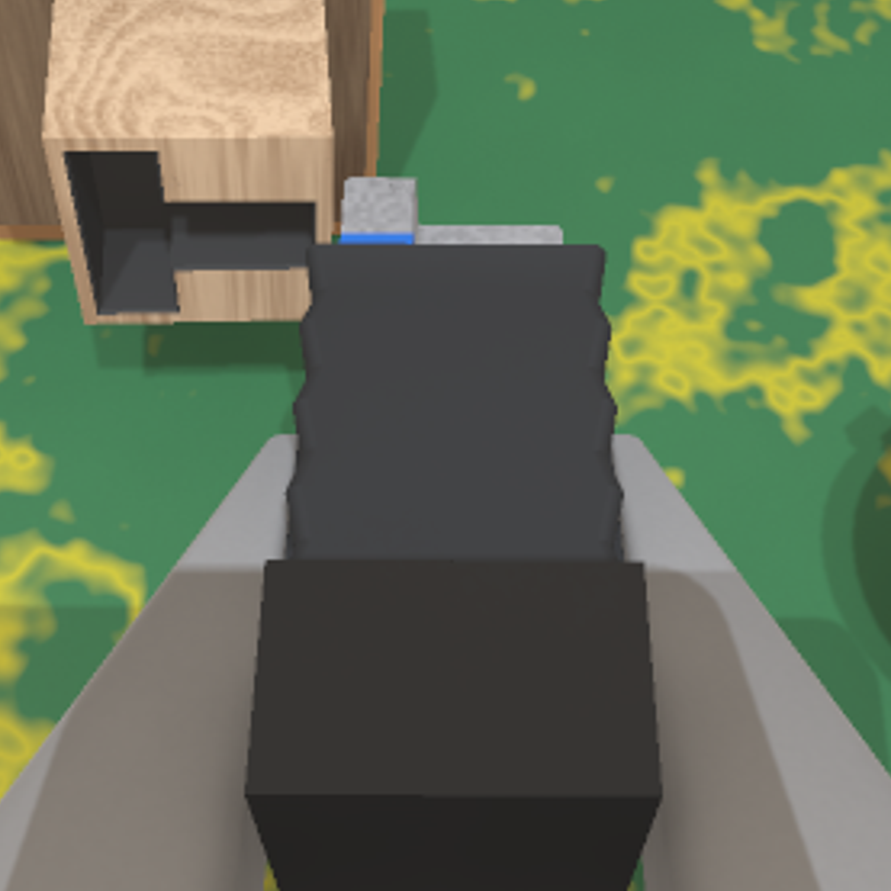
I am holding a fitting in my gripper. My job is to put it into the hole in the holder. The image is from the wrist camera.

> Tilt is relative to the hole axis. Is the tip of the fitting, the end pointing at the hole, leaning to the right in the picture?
Yes
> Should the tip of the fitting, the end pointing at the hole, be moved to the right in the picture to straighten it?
No
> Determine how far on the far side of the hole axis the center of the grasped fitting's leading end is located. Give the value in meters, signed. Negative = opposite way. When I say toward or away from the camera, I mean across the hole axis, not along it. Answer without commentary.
0.0021
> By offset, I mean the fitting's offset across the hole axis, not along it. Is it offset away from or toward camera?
Away
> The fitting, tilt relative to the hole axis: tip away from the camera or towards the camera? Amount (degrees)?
Away, 0.4°
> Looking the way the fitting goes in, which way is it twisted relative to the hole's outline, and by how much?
Counterclockwise, 4.4°
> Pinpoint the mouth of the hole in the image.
[200, 237]
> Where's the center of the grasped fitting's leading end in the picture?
[455, 250]
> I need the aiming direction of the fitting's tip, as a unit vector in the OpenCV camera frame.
[0.00, -0.85, 0.53]
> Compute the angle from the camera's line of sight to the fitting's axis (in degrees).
47.3°
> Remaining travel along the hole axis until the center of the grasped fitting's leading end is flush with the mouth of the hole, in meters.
0.0014 m
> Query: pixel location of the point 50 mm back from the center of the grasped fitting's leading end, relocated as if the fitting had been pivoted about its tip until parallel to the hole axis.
[512, 708]
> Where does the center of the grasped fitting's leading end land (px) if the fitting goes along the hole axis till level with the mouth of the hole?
[454, 239]
